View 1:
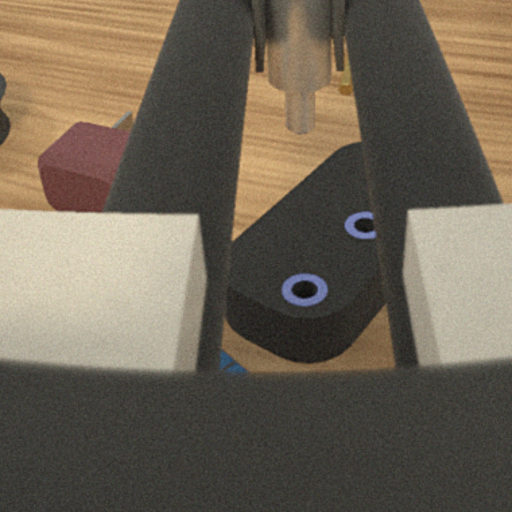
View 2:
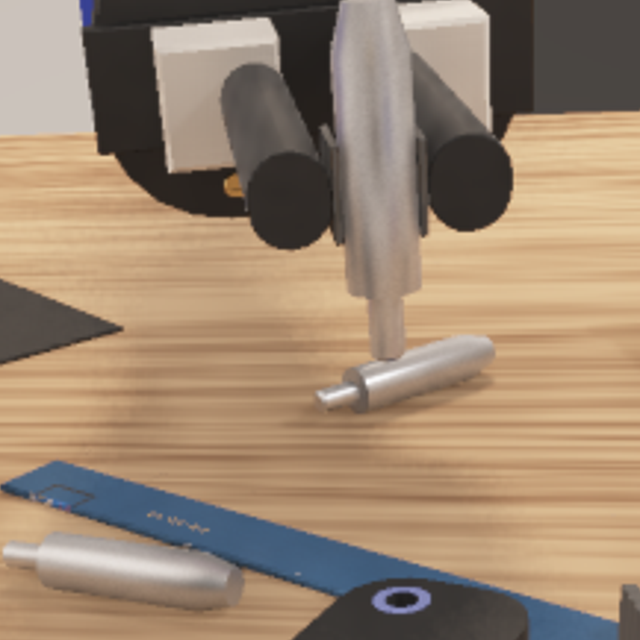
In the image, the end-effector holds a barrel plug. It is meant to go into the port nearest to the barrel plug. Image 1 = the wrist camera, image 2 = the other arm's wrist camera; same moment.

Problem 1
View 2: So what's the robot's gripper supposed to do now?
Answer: It's lined up and straight, so slide it straight in.
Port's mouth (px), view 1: (304, 289)
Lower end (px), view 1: (300, 128)
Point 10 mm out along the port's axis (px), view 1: (303, 256)
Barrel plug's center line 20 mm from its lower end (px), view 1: (298, 31)
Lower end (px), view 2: (388, 358)
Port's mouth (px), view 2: (401, 599)
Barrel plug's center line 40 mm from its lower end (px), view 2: (372, 87)
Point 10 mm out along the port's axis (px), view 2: (398, 545)
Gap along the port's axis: 42 mm
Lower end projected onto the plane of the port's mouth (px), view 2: (401, 600)
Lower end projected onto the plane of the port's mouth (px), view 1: (304, 289)
